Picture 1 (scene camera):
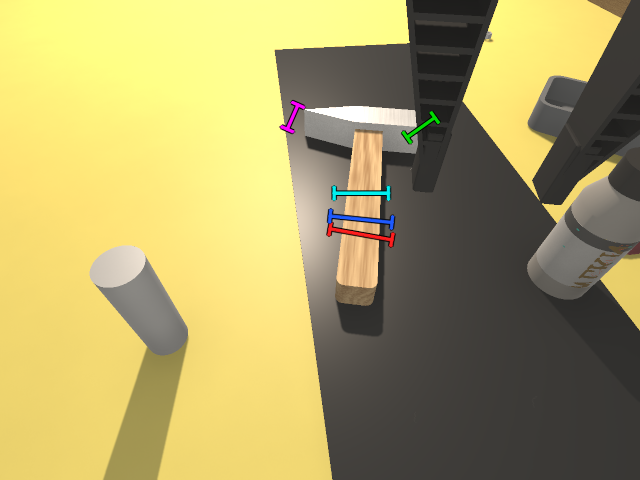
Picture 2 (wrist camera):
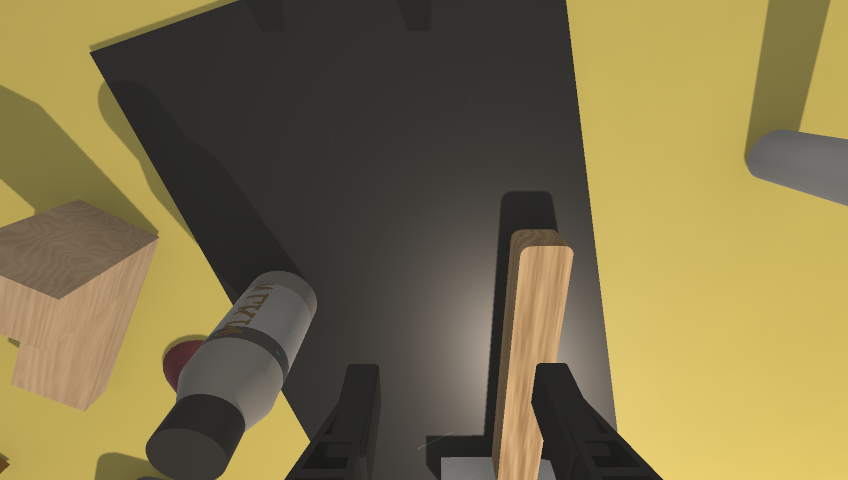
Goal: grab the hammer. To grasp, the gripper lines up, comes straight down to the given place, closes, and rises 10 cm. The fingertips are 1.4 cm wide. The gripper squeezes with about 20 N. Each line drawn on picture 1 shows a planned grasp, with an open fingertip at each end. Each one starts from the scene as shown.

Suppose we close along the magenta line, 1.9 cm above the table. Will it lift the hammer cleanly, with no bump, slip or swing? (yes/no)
no

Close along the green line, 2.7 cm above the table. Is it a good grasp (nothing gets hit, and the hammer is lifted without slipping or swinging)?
No.
